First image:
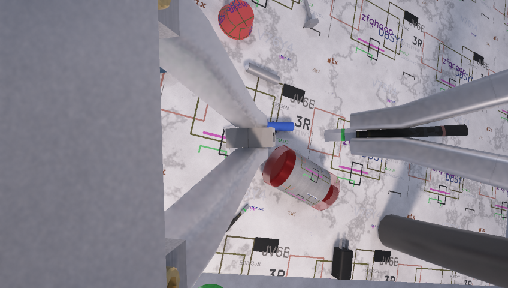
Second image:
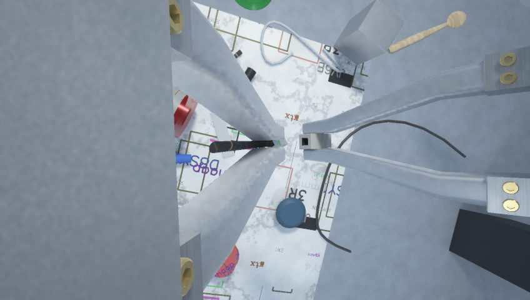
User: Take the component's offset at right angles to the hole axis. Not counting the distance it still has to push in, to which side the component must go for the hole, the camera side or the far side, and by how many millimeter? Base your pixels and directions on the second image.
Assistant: To the far side, 4 mm.

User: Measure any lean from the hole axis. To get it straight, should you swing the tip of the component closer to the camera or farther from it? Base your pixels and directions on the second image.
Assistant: closer
